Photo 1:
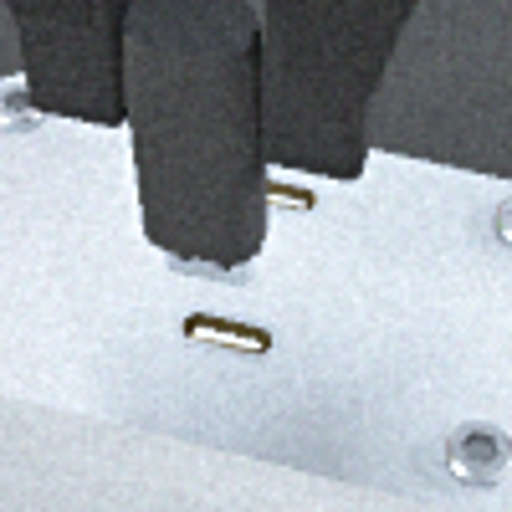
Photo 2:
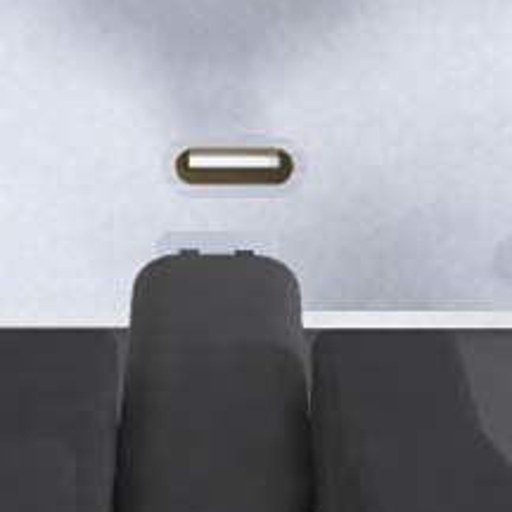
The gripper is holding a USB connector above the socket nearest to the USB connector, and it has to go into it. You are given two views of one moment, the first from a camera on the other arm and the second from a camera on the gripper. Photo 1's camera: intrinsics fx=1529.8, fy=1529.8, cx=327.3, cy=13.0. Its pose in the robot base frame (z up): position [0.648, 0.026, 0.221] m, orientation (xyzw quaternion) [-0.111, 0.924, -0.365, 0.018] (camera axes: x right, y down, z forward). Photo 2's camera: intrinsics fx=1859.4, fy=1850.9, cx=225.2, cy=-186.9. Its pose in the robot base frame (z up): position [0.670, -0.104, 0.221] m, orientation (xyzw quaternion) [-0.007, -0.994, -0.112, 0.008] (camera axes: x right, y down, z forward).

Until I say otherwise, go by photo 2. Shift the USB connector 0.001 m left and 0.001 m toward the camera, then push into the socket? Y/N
No. That move goes the wrong way. Swing the USB connector's rear end 3° toward the camera, pivoting on its tip. Move the USB connector 0.001 m right and 0.001 m toward the camera. Then guide it straight in.

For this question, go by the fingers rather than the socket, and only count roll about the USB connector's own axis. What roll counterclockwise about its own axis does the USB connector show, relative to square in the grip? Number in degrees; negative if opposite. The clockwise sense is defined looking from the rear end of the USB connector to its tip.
0
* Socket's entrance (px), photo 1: [227, 333]
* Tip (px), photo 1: [209, 269]
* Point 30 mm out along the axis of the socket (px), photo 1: [227, 140]
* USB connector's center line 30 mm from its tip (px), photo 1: [194, 61]
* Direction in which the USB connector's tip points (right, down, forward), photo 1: [-0.02, 0.65, 0.76]
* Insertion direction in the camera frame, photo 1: [-0.05, 0.68, 0.73]
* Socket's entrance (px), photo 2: [234, 166]
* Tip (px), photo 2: [216, 245]
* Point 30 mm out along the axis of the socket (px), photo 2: [245, 375]
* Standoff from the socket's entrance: 0.012 m
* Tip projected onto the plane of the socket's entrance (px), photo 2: [214, 175]
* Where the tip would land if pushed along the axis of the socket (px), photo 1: [210, 336]

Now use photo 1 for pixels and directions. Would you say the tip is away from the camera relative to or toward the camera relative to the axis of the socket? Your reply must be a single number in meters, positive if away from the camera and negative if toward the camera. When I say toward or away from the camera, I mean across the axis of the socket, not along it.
0.000
